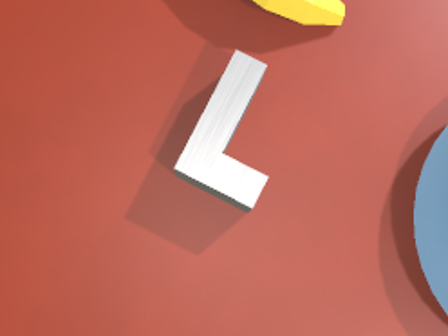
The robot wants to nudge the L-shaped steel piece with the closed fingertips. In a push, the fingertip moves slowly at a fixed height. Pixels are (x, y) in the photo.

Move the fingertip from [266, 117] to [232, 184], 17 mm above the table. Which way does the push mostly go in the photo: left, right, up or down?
down

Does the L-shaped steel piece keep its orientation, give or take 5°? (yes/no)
no
